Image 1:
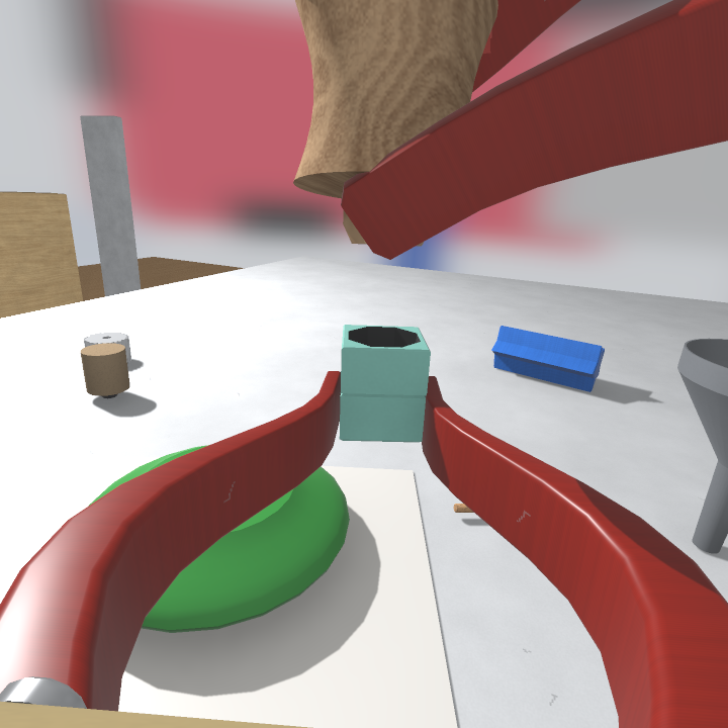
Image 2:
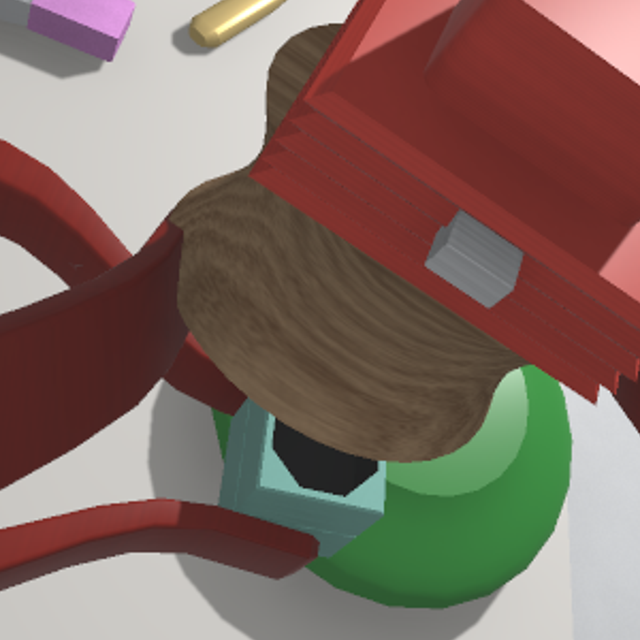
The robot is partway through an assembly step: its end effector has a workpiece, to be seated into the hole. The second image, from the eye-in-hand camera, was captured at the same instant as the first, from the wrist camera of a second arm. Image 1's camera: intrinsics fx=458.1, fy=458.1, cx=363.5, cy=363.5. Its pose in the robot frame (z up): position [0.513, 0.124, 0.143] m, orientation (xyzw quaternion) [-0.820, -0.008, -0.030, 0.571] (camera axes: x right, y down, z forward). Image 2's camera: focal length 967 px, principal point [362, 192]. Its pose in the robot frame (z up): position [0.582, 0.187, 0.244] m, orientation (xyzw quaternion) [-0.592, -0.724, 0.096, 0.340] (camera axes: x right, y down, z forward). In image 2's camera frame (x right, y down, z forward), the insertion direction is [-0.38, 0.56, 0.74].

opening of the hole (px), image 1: [383, 336]
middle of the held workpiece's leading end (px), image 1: [386, 244]
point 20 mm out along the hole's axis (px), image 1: [388, 252]
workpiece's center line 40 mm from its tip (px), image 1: [397, 16]
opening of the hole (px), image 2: [327, 437]
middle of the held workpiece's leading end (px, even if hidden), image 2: [301, 343]
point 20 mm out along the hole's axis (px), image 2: [379, 383]
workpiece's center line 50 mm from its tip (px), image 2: [525, 128]
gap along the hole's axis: 22.9 mm
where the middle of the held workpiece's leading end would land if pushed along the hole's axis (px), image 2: [250, 410]
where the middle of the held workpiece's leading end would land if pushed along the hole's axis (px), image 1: [381, 352]
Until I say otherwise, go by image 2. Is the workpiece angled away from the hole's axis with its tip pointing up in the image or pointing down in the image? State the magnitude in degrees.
0 deg
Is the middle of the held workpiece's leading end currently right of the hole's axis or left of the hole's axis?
left
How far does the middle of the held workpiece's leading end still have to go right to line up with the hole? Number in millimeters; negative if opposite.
12.5
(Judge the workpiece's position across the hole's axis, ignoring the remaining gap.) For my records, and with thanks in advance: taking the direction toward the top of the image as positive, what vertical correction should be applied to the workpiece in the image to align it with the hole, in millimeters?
-2.1 mm
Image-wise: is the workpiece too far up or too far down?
Too far up
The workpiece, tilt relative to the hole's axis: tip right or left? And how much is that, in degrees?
left, 6 deg
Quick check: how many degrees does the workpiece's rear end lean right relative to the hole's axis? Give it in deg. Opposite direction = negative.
6
